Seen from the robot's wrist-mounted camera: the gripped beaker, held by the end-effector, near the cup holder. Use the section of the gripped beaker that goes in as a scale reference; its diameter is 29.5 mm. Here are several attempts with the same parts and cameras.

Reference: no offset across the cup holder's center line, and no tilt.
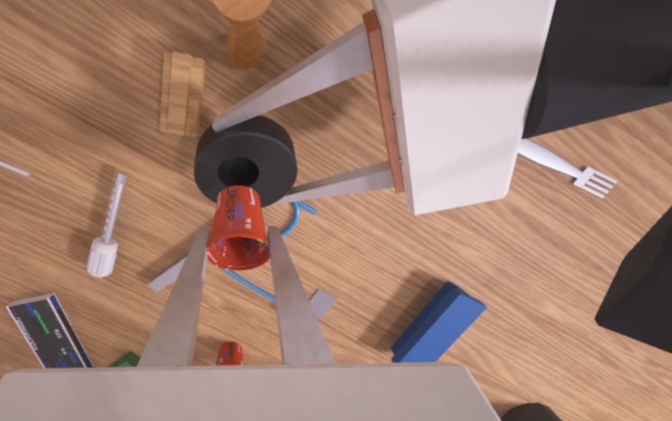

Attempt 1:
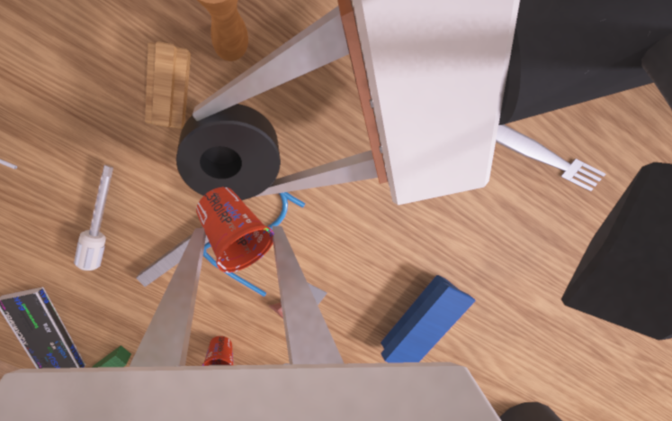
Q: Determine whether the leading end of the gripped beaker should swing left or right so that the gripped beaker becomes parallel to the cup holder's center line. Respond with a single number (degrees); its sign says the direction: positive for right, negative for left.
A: +28
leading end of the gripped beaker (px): (215, 204)
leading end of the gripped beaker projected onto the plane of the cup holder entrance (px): (217, 168)

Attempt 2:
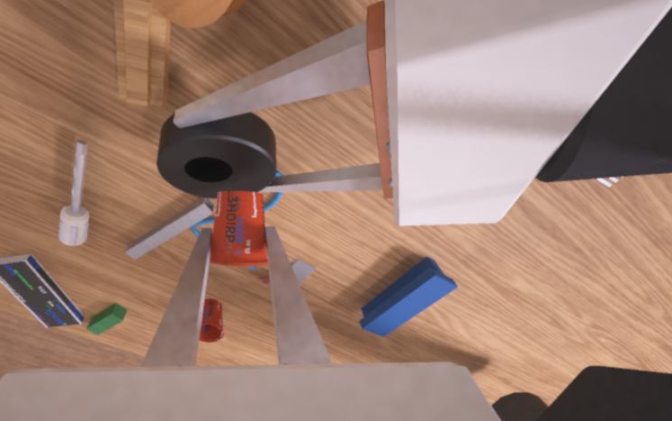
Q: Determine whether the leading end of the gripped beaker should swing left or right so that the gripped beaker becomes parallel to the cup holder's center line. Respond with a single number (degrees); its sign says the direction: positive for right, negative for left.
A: 0
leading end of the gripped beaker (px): (240, 193)
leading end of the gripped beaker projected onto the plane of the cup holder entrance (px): (240, 173)

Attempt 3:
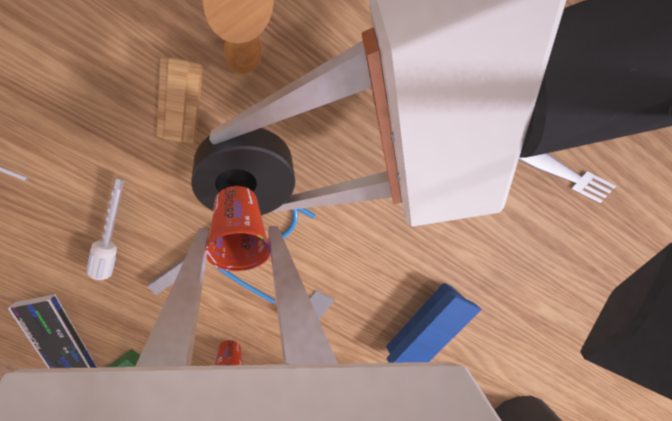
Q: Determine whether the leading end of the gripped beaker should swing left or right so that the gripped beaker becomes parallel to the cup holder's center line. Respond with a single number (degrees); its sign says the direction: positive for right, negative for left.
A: +2
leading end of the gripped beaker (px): (236, 202)
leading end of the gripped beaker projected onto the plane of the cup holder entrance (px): (236, 181)

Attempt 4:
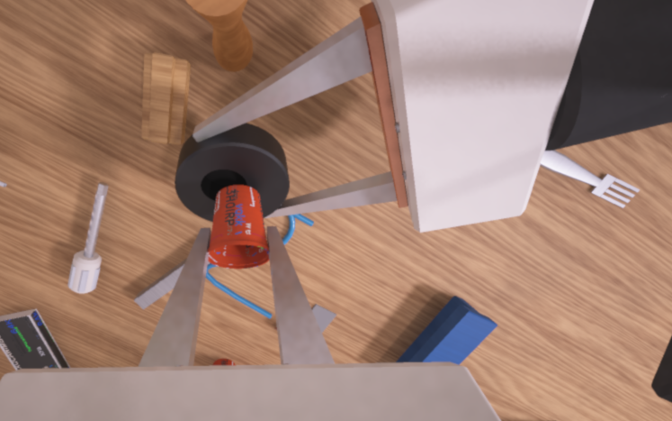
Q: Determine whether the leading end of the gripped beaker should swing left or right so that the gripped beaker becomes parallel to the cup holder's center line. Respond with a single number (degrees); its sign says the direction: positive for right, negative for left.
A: +1
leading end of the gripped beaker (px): (238, 198)
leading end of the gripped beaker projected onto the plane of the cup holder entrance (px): (238, 192)

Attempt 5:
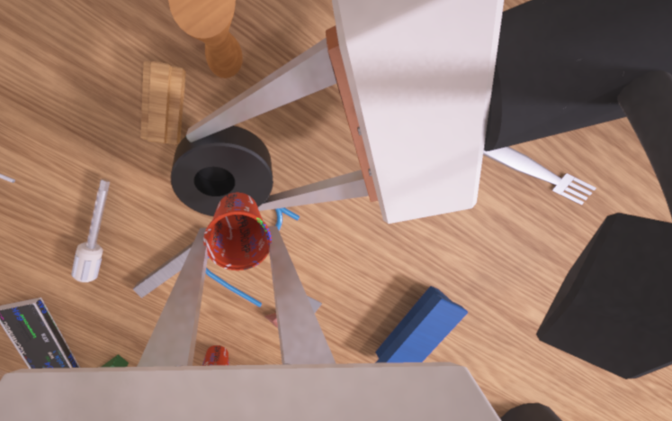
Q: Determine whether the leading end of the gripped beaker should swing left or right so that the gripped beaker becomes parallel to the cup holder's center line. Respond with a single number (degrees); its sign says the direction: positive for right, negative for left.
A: -1
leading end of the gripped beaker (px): (237, 211)
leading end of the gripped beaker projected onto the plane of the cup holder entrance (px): (237, 186)

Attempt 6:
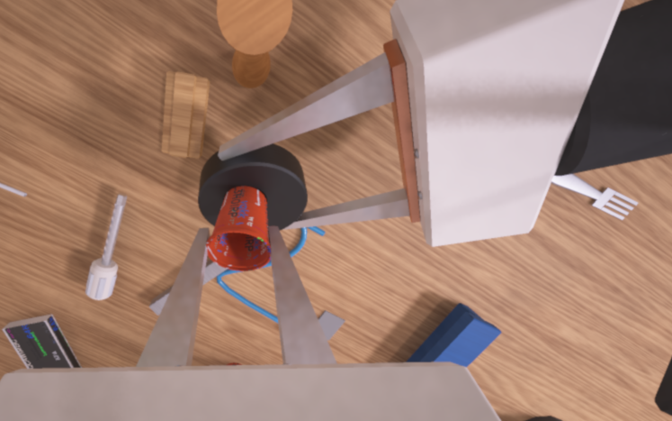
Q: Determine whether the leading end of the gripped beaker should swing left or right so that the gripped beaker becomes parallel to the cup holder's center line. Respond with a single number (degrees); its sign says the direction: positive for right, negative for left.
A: -6
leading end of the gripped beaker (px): (245, 202)
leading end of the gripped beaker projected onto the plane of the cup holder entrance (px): (245, 200)

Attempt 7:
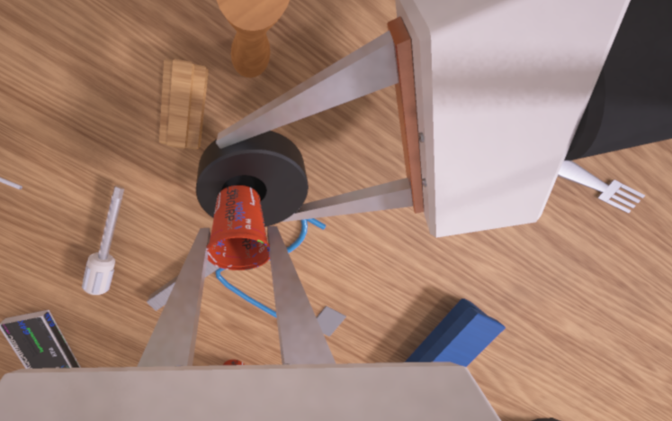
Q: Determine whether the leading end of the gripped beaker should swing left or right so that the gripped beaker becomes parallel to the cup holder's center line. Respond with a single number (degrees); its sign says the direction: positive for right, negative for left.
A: 0
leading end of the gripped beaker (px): (238, 200)
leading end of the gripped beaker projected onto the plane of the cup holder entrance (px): (238, 195)
